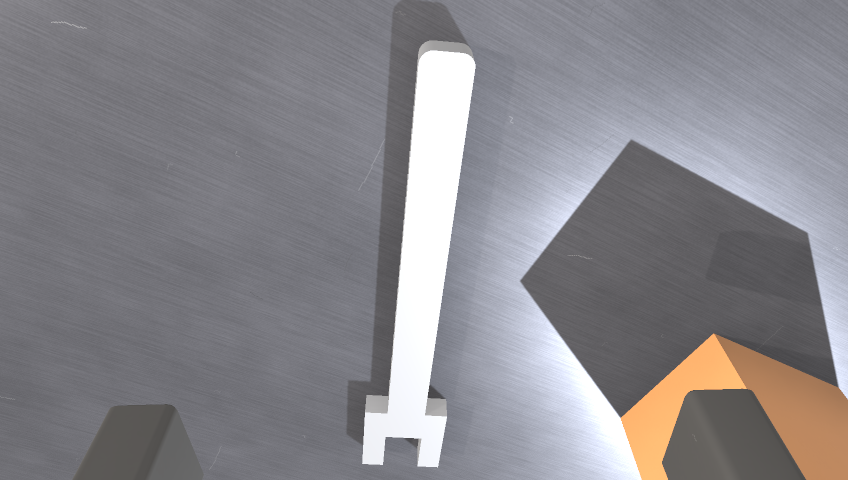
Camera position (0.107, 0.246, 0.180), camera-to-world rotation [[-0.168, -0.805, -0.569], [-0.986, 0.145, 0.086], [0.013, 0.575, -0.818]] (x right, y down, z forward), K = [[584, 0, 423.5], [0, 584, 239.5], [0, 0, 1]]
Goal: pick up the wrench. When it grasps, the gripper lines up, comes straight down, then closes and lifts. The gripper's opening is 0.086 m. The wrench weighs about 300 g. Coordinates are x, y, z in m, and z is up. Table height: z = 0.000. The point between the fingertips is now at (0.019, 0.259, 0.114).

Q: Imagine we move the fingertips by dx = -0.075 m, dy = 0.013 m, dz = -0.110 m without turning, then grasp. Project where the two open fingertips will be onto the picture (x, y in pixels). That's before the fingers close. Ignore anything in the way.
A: (318, 327) and (528, 321)

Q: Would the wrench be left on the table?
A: No

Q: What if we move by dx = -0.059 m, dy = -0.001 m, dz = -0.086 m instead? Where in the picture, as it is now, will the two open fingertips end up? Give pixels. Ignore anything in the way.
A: (335, 335) and (575, 328)
